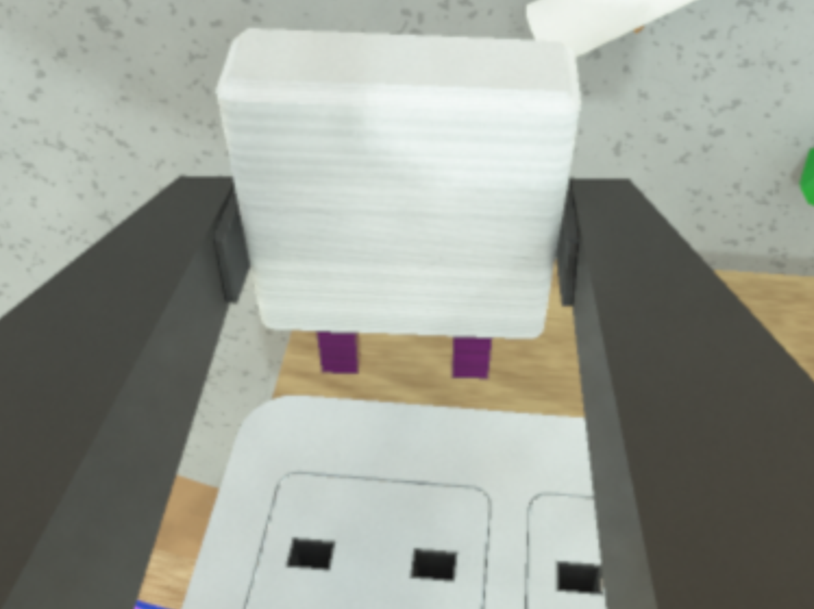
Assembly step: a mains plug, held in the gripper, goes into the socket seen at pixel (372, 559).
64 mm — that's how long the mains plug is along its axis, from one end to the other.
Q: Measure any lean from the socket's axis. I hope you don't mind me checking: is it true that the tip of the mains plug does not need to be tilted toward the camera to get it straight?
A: No

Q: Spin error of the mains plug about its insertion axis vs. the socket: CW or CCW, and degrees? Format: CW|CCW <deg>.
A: CCW 4

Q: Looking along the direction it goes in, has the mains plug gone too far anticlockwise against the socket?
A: Yes

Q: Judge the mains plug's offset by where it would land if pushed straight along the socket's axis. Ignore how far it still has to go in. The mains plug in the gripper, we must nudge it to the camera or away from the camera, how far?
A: To the camera, 19 mm.

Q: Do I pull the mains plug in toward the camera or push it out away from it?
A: Pull it in toward the camera, 19 mm.

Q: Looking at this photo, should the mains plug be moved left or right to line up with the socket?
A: It should be moved left.

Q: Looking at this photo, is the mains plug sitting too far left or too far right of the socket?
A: It's sitting too far right.

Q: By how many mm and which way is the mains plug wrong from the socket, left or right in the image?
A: 8 mm right
